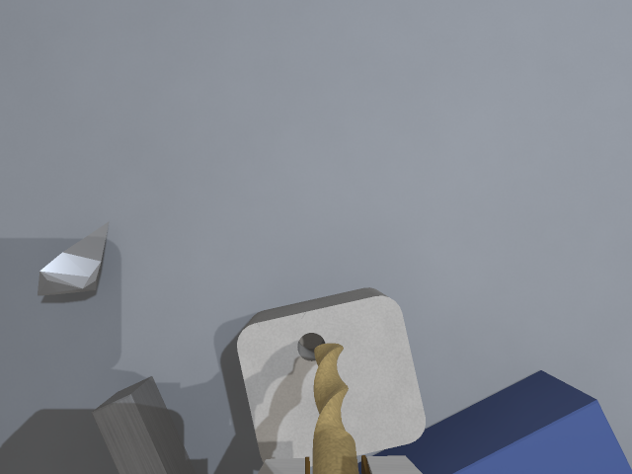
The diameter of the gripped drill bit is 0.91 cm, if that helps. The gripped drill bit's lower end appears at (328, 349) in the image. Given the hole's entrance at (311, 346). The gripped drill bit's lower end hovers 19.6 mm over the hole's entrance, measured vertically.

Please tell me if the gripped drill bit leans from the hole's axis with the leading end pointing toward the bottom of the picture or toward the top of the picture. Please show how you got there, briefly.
Leading end at (328, 349)
50 mm back along its center line: (335, 462)
If it were straight, that would be at (341, 403)
The difference has a component of 61.1 px toward the bottom of the picture
At about 4.98 px/mm, that's 61.1 / 4.98 = 12.3 mm
Its rear end leans asin(12.3 / 50) = 14° that way, so its leading end points toward the top of the picture
Answer: up

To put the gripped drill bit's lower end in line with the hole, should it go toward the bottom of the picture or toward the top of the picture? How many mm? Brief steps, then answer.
Leading end at (328, 349), hole at (311, 346)
Gap along the axis ≈ 19.6 mm
Pushed straight in, it lands at (326, 336)
Its miss has a component of 10.1 px toward the top of the picture
Scale that way ≈ 2.88 px/mm
Offset = 10.1 / 2.88 = 3.5 mm
Answer: 3.5 mm down

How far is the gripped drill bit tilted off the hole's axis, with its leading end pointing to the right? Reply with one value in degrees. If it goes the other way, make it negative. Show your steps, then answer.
Leading end at (328, 349)
50 mm back along its center line: (335, 462)
If it were straight, that would be at (341, 403)
The difference has a component of 5.9 px to the left
At about 4.94 px/mm, that's 5.9 / 4.94 = 1.2 mm
Its rear end leans asin(1.2 / 50) = 1° that way, so its leading end points to the right
Answer: 1
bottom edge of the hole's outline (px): (311, 361)
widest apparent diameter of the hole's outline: 29 px
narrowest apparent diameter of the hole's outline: 28 px
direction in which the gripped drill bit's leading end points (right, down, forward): [0.00, -0.23, 0.97]
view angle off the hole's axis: 12°
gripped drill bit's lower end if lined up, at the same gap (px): (312, 360)
